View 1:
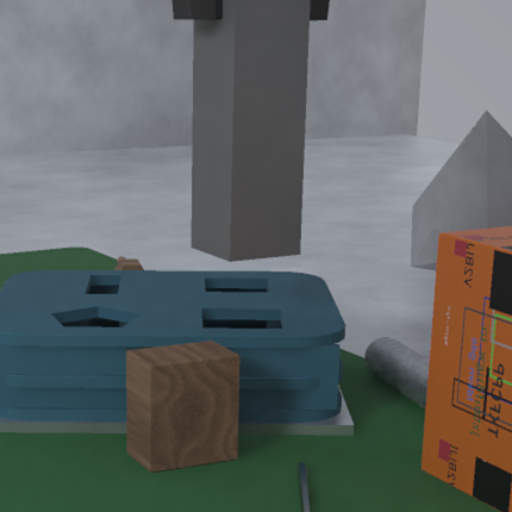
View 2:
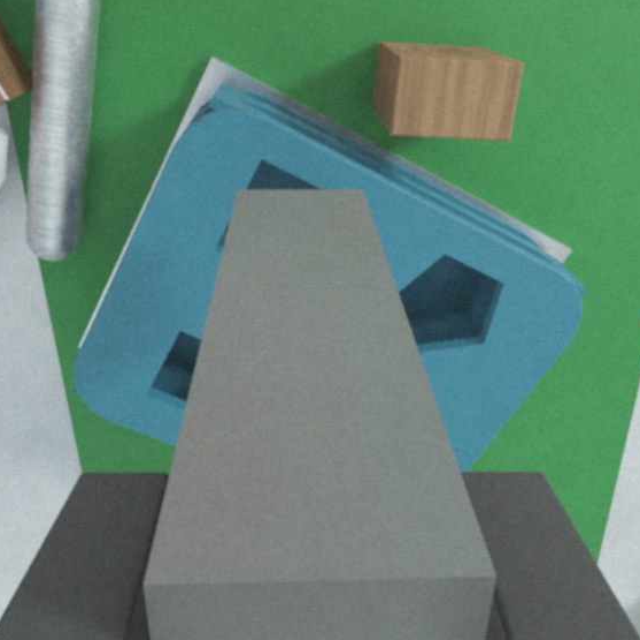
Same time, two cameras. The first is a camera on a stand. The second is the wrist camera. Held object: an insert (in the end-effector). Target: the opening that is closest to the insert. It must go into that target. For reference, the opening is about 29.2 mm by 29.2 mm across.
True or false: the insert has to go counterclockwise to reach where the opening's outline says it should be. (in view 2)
False.
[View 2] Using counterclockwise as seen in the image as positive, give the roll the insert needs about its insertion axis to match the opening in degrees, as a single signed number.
-27.6
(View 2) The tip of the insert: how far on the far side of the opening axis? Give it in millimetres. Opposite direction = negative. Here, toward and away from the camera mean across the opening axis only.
-6.0
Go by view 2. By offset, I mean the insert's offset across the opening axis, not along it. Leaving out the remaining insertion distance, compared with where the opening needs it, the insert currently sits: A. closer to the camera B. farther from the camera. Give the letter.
A
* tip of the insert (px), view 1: (245, 251)
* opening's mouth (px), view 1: (242, 318)
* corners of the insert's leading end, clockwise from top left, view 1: (191, 247), (259, 241), (300, 254), (229, 261)
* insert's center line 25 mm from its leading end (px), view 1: (246, 178)
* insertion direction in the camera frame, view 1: [0.00, 0.94, 0.34]
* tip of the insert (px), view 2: (300, 247)
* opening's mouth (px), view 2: (285, 229)
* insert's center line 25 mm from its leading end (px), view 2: (302, 299)
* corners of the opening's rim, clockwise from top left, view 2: (261, 158), (359, 208), (307, 293), (214, 250)
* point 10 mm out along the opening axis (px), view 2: (285, 244)
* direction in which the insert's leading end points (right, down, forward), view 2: [-0.04, -0.39, 0.92]
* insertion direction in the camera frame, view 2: [-0.04, -0.39, 0.92]
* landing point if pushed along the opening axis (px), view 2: (298, 208)
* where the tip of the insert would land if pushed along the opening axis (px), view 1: (243, 323)
